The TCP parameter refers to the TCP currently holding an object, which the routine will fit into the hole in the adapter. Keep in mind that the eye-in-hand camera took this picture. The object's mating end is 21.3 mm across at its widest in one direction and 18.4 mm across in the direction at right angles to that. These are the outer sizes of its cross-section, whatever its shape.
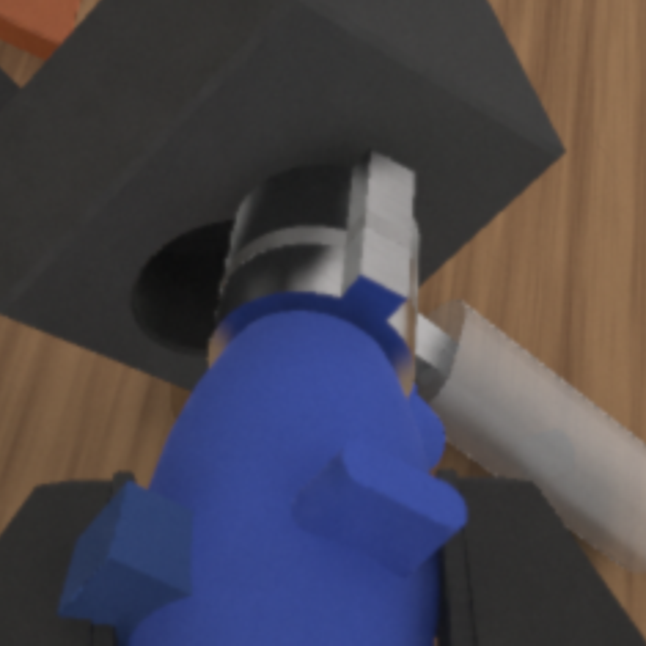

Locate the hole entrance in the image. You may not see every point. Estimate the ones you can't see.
(227, 290)

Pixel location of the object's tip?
(327, 233)

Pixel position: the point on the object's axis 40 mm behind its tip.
(281, 607)

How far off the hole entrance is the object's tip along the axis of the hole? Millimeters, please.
3.0 mm

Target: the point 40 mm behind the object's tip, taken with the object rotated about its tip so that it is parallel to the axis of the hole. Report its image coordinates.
(435, 618)

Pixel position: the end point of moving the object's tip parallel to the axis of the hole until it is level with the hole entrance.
(321, 211)

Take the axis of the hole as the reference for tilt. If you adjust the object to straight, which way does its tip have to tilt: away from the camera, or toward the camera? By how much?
Toward the camera, 6 degrees

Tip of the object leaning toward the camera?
No

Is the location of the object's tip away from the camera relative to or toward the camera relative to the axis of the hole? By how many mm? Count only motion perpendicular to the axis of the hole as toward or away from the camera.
toward, 7.8 mm

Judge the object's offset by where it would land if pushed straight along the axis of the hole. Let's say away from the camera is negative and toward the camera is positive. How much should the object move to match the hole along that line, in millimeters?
-7.8 mm

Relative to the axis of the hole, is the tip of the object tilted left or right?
right

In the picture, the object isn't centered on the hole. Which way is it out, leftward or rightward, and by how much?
Rightward, 11.1 mm

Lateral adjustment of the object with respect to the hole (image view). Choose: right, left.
Left

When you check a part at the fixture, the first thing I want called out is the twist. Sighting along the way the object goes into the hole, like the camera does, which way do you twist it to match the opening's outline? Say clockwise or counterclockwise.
clockwise

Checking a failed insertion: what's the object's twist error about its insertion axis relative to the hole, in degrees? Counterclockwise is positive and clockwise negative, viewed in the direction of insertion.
10°
